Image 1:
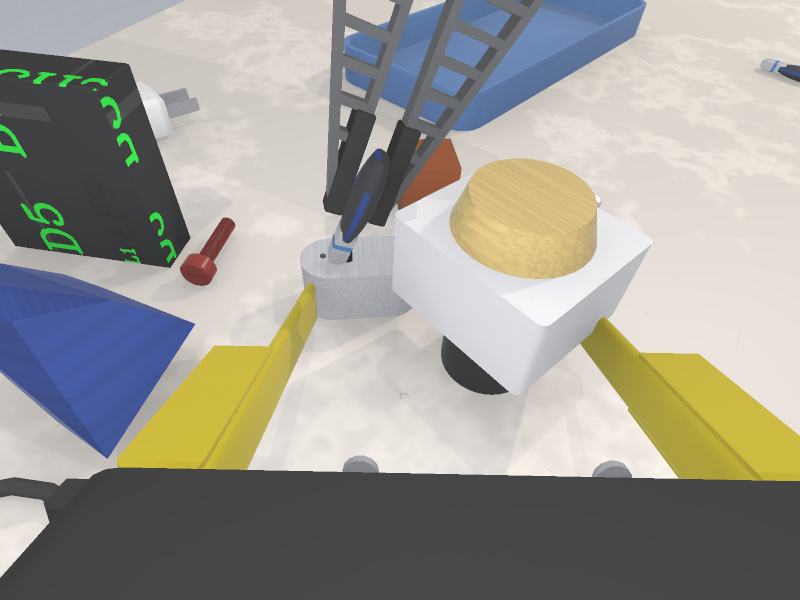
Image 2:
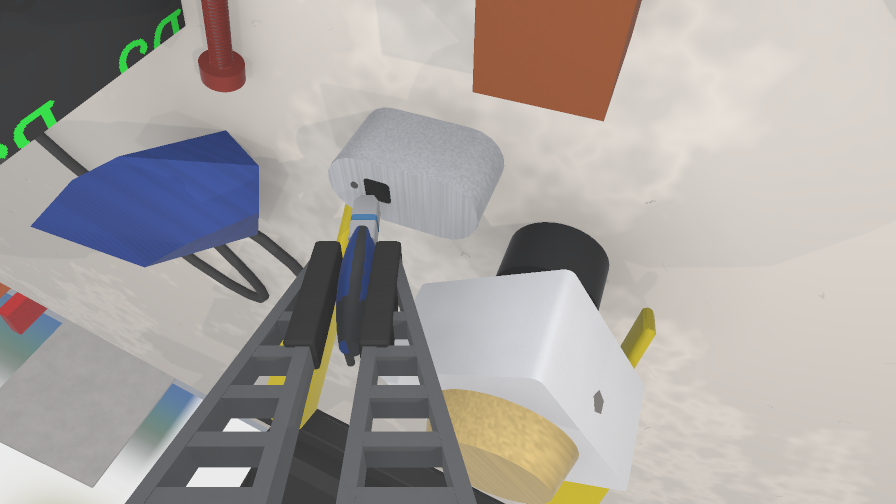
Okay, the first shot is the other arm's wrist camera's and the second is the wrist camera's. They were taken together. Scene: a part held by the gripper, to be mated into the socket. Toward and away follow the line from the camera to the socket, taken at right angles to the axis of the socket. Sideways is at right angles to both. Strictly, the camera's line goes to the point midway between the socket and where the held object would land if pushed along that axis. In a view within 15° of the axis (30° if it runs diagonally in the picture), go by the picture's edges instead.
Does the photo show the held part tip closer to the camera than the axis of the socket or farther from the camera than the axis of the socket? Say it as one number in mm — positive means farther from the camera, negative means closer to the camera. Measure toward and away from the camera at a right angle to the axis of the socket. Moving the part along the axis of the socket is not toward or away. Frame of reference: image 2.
+4.0

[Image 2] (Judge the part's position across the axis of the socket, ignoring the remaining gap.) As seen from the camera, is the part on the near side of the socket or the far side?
far

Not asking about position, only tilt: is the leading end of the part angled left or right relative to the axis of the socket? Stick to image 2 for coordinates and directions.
Left

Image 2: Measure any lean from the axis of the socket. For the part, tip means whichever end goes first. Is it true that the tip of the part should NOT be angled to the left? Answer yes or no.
yes

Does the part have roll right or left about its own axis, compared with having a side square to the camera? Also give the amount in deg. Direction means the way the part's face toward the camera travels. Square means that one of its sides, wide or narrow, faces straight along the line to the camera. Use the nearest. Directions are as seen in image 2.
12 degrees left
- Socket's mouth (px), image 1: (341, 255)
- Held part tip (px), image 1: (334, 260)
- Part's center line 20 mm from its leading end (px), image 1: (355, 214)
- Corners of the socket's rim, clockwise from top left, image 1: (331, 248), (351, 247), (352, 262), (331, 263)
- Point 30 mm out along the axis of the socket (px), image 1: (337, 178)
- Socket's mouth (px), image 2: (377, 191)
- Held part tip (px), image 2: (368, 199)
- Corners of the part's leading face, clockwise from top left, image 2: (360, 194), (374, 194), (375, 204), (362, 204)
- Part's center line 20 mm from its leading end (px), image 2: (360, 264)
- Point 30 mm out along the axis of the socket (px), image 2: (315, 284)
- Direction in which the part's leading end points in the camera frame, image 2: [0.00, -0.80, 0.60]
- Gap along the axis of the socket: 0.8 mm
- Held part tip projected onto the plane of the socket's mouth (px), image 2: (369, 197)
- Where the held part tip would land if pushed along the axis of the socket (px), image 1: (334, 262)

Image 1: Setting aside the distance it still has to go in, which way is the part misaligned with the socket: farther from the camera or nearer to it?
Nearer

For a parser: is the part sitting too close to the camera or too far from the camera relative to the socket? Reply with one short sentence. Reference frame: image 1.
It is too close to the camera.
